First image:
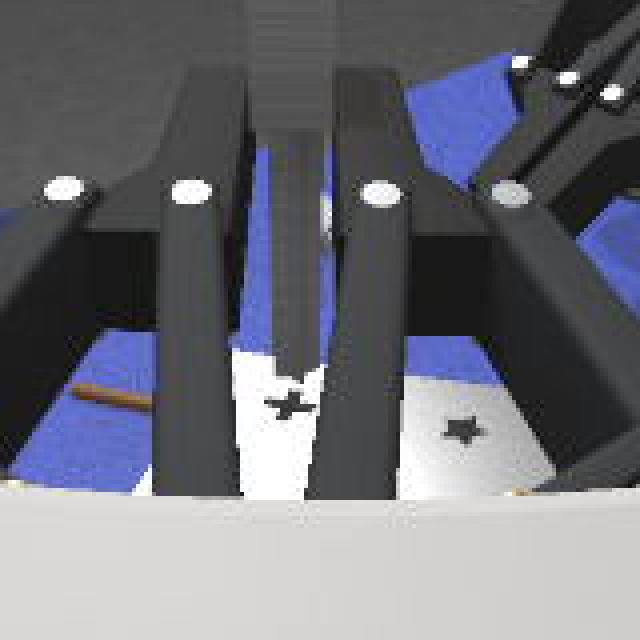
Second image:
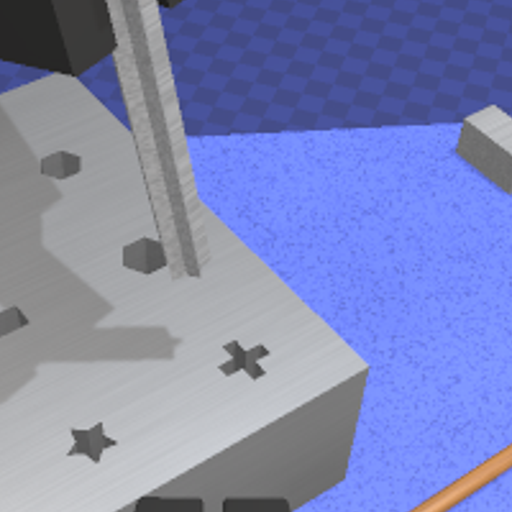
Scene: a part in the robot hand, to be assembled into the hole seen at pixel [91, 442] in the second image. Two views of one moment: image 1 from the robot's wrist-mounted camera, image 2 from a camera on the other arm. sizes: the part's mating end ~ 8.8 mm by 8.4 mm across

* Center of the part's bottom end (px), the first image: x=294, y=367
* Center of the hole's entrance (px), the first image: x=463, y=430
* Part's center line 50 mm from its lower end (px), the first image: x=292, y=145
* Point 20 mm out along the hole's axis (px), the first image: x=469, y=349
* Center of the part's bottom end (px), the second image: x=188, y=266
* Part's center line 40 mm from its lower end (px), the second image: x=138, y=59
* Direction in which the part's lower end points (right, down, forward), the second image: [0.15, 0.61, 0.78]
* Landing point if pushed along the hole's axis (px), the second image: x=189, y=336
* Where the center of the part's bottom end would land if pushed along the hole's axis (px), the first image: x=298, y=444
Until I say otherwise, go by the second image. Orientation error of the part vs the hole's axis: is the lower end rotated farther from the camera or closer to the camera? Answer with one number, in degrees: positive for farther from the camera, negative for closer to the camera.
-7
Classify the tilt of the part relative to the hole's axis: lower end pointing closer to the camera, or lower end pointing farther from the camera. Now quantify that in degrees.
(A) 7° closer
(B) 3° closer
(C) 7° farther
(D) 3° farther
A
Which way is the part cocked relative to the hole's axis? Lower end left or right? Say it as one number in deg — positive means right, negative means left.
10
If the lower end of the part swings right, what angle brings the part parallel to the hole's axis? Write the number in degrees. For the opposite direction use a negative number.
-10
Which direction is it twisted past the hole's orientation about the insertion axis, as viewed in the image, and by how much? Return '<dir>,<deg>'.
counterclockwise,16
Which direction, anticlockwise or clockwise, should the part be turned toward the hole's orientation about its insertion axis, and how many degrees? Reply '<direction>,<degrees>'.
clockwise,16
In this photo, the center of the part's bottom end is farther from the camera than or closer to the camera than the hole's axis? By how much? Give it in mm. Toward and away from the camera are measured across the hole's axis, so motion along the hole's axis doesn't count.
Farther, 24.9 mm
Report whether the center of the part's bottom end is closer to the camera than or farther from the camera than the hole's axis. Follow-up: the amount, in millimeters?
Farther, 24.9 mm
